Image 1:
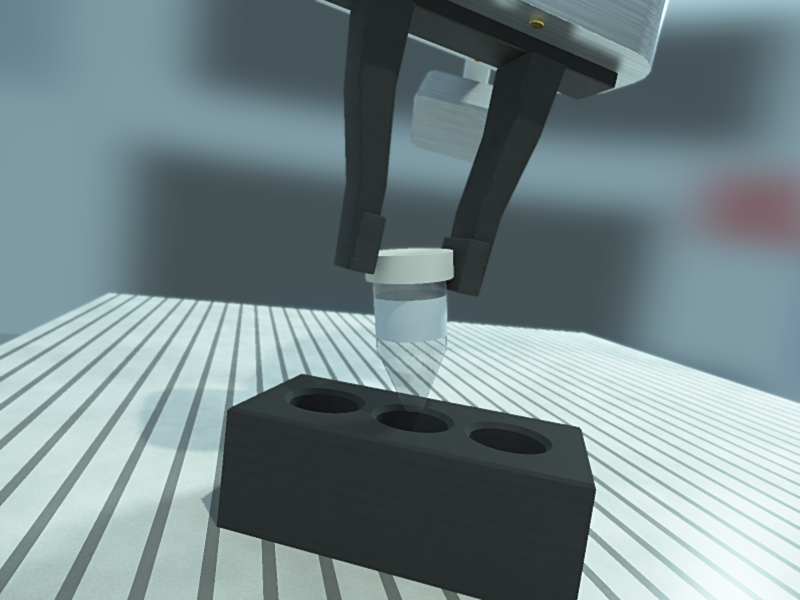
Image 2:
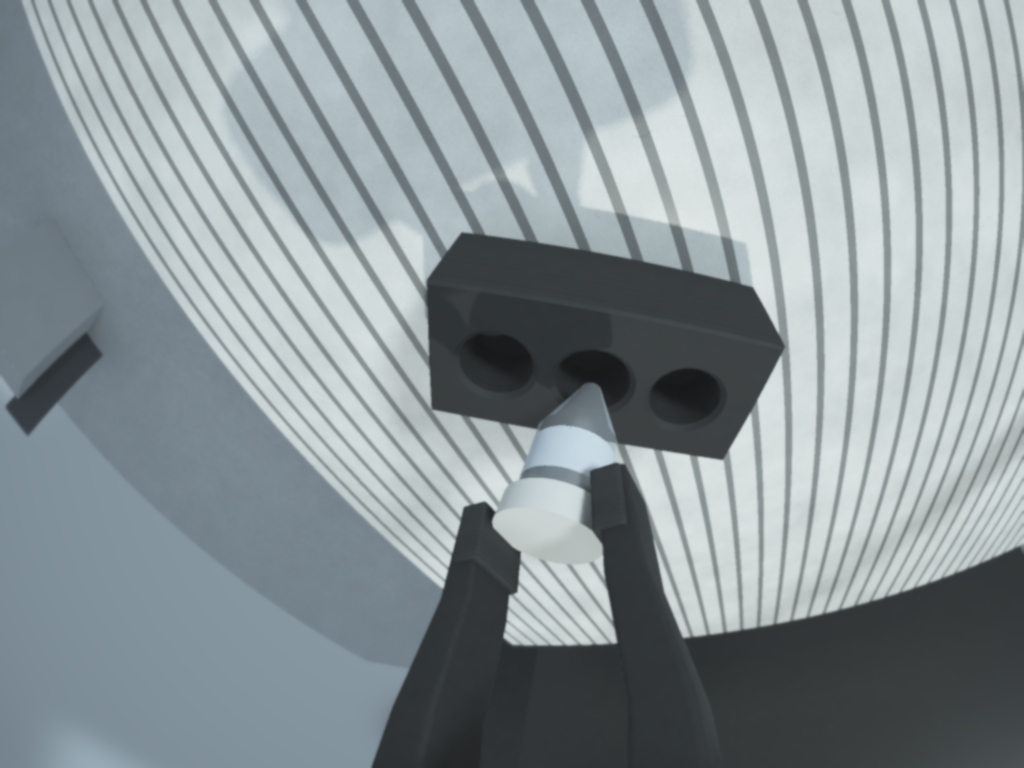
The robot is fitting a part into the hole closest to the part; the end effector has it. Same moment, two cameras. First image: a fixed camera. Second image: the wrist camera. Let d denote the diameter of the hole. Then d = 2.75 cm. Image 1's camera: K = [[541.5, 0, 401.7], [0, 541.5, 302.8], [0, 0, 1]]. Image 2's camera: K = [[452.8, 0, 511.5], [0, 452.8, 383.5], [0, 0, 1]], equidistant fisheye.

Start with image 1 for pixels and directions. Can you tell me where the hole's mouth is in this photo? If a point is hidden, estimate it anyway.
(413, 417)
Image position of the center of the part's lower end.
(413, 408)
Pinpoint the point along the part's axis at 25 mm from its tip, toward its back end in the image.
(411, 344)
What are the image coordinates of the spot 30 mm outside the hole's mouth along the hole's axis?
(423, 339)
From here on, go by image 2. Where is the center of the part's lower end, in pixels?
(591, 389)
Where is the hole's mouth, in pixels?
(592, 384)
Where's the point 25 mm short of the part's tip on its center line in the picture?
(575, 444)
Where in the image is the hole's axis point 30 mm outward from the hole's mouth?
(588, 446)
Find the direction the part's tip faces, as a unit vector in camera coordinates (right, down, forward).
[0.31, -0.68, 0.66]
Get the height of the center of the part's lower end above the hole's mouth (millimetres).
3.3
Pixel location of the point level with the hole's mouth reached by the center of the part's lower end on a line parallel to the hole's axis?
(591, 383)
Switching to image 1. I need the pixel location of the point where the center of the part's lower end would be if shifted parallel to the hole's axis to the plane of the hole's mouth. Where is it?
(412, 417)
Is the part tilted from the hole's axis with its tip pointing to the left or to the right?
Right
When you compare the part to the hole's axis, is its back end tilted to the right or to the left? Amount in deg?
9° left
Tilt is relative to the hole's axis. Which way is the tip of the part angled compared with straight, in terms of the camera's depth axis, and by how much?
Away from the camera, 4°
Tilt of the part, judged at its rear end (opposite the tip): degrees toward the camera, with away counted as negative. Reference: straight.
4°
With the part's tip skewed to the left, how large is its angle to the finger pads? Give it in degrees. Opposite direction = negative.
-16
